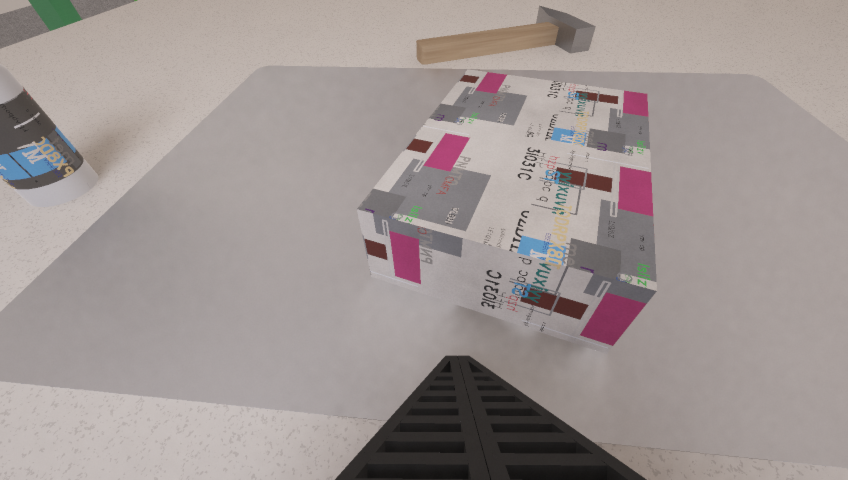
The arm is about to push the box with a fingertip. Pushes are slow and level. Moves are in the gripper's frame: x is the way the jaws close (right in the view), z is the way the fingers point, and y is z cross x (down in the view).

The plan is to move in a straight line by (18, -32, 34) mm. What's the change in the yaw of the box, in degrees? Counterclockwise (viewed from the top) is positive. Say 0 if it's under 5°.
0

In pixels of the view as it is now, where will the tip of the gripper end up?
(488, 270)

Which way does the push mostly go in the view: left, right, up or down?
up

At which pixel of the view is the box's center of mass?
(520, 177)

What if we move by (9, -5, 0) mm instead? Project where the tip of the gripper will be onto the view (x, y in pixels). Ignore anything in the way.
(478, 349)
